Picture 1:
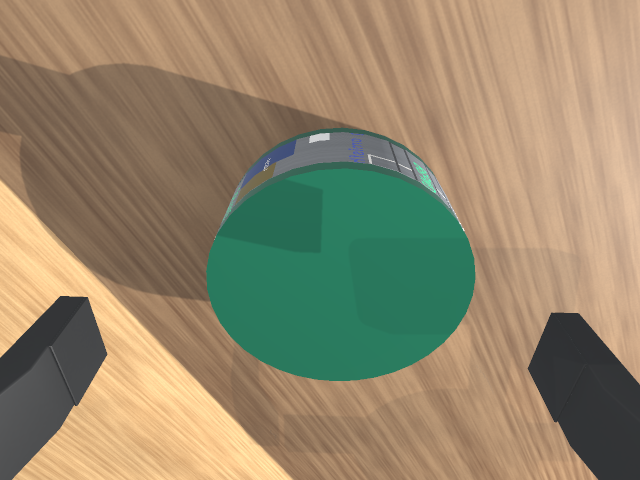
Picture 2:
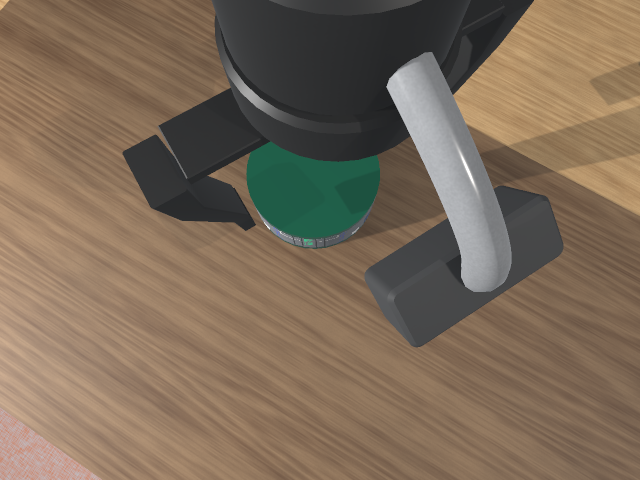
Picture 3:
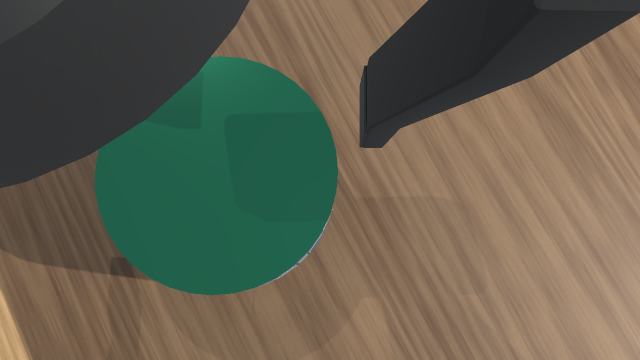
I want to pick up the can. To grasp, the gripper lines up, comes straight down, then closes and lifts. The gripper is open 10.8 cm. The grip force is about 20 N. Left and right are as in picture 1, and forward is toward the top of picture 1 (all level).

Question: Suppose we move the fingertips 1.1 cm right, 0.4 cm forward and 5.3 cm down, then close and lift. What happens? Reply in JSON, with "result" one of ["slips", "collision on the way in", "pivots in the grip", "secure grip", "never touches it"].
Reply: {"result": "secure grip"}
